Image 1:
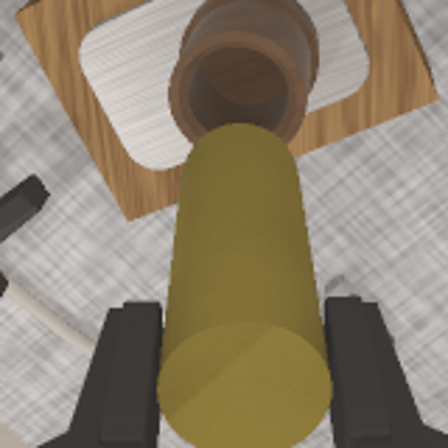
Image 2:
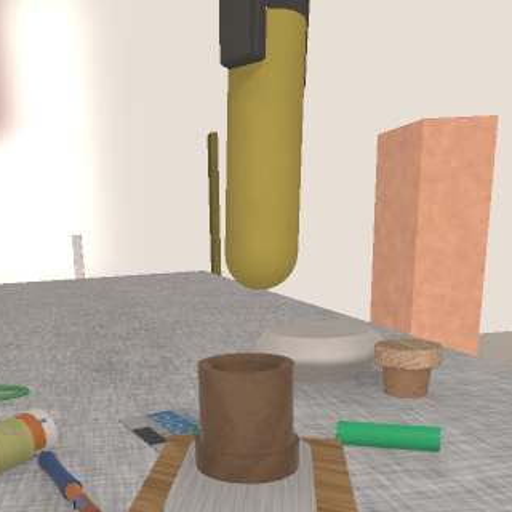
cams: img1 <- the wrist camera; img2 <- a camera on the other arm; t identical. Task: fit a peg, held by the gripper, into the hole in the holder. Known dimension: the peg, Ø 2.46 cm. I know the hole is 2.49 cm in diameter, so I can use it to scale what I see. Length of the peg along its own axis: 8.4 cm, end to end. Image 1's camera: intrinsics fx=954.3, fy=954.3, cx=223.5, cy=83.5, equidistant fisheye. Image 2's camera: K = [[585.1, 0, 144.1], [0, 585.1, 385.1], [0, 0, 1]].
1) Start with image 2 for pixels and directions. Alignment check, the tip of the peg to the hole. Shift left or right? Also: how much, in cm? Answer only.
left, 0.5 cm

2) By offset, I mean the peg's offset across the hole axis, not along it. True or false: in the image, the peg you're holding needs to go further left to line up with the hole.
True

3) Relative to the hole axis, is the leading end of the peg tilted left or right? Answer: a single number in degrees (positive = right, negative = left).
-2.0

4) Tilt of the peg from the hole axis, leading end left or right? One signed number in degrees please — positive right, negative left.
-2.0

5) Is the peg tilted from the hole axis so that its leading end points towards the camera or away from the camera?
towards
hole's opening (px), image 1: (237, 98)
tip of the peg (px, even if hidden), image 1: (239, 159)
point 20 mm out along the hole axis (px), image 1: (227, 130)
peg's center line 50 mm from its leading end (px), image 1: (242, 274)
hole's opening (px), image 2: (245, 362)
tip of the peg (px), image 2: (260, 289)
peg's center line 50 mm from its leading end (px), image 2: (264, 137)
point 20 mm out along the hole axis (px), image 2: (244, 306)
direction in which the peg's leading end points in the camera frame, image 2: [0.00, 0.99, 0.15]
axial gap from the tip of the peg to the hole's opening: 2.6 cm
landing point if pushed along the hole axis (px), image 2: (260, 361)
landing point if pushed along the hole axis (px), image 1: (250, 115)

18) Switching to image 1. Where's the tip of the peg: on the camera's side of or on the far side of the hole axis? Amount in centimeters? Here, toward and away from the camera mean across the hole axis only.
far side, 0.4 cm

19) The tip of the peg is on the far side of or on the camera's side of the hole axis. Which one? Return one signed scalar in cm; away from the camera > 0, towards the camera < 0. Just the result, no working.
0.4
